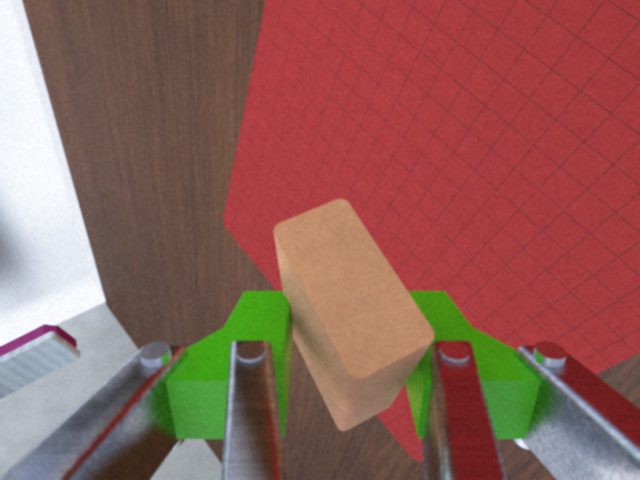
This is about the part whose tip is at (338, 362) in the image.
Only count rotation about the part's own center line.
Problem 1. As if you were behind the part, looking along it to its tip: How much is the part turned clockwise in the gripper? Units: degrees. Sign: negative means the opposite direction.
-26.9
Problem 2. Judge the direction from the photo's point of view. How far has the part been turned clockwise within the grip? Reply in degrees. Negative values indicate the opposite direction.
-26.9
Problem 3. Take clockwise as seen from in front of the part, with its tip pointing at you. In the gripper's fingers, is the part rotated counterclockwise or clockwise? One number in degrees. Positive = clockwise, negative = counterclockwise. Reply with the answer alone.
26.9
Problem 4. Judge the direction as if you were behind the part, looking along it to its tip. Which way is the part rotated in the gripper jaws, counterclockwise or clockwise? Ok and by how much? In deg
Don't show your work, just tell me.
Counterclockwise, 26.9°
